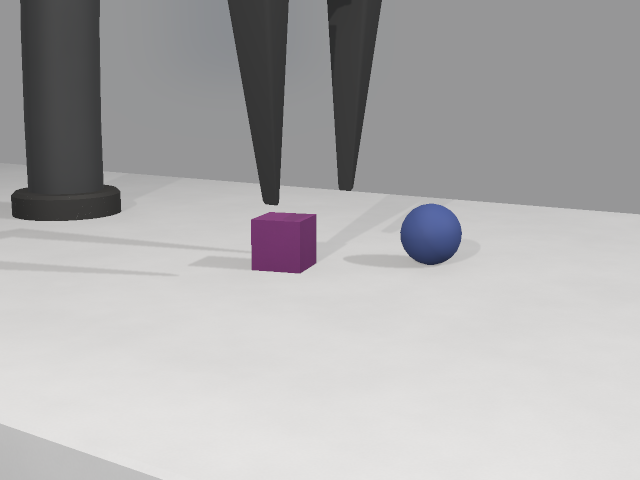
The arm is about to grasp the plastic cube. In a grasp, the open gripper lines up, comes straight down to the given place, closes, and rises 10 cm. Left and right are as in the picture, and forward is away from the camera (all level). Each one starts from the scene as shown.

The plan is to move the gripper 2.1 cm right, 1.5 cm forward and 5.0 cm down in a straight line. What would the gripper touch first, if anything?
The table

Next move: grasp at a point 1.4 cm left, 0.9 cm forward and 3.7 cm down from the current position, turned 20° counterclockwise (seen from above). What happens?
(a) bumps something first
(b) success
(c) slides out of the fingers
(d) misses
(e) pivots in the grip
b

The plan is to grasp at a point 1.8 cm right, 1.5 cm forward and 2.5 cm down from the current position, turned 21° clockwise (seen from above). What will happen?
A finger hits the plastic cube on the way in.
